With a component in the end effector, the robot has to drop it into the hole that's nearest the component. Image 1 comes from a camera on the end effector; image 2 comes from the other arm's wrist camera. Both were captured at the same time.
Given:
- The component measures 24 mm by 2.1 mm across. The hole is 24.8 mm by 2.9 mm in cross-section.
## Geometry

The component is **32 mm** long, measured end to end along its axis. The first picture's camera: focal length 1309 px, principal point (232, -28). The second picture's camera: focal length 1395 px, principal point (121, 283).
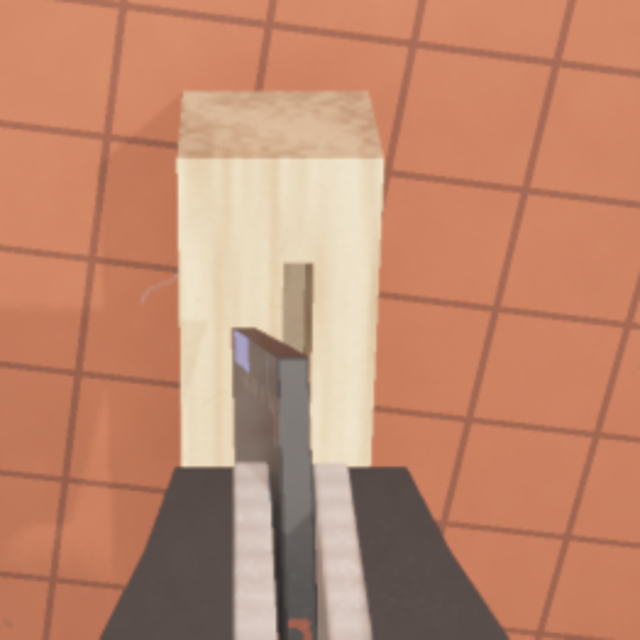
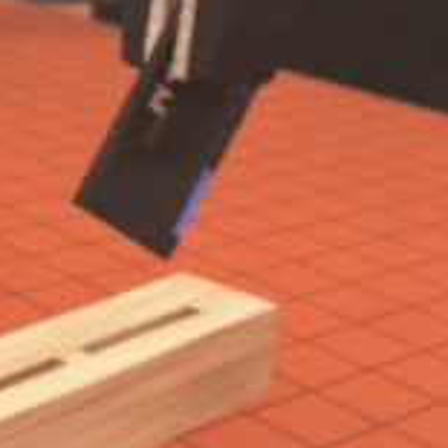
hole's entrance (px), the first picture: (296, 375)
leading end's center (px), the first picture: (246, 471)
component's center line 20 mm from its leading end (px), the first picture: (275, 519)
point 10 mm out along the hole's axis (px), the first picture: (301, 446)
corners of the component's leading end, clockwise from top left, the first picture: (230, 327), (254, 326), (262, 622), (238, 623)
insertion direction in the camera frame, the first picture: [0.00, -0.34, 0.94]
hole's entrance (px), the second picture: (142, 329)
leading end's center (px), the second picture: (121, 233)
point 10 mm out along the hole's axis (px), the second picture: (147, 262)
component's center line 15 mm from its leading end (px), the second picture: (171, 139)
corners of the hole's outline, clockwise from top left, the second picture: (75, 348), (188, 305), (203, 311), (91, 355)
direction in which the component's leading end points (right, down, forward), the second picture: [-0.46, 0.89, -0.02]
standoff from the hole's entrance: 13.0 mm
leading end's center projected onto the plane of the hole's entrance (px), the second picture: (116, 319)
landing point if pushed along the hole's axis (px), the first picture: (245, 376)
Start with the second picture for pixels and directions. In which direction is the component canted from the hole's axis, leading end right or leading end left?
left
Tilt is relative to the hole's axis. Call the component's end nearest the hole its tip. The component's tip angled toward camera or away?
toward
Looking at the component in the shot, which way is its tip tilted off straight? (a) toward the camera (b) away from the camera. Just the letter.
a
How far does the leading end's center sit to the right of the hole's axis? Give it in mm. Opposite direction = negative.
-3.9
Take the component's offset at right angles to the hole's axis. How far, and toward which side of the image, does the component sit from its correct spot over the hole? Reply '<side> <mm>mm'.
left 3.9mm
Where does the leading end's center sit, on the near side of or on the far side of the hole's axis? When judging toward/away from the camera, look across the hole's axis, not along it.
far side
